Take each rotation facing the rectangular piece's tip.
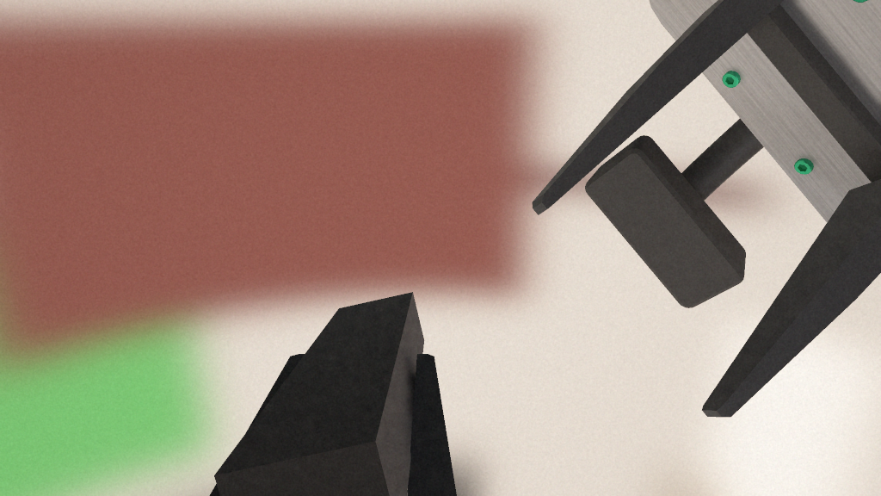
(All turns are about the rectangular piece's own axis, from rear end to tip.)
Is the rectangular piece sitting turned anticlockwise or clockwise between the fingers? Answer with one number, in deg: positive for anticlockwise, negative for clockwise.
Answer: -12.7
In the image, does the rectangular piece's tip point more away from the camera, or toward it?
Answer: away
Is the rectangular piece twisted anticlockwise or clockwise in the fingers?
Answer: clockwise
